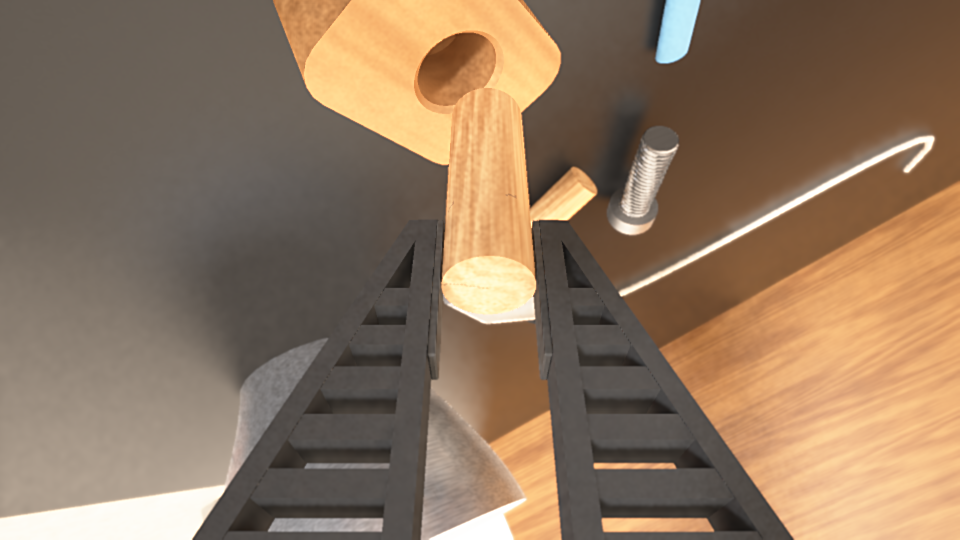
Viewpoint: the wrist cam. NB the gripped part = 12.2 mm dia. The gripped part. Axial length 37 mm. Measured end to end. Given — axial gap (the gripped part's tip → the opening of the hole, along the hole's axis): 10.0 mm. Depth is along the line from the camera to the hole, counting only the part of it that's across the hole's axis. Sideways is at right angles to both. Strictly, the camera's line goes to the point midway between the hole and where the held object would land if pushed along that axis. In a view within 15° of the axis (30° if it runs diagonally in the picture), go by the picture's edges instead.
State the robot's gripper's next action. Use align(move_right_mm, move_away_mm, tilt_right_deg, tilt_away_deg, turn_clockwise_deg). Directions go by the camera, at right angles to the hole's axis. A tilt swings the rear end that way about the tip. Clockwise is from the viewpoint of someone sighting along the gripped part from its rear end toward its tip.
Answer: align(0.0, -2.1, 17, 20, 0)
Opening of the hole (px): (459, 75)
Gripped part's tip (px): (486, 119)
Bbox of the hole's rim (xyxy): [420, 36, 498, 109]
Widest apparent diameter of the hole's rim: 87 px
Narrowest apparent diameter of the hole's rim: 64 px
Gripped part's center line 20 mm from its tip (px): (487, 197)
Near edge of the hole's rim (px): (442, 45)
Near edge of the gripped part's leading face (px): (473, 90)
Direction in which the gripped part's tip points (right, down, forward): [0.00, -0.77, 0.63]
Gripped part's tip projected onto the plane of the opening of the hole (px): (464, 82)
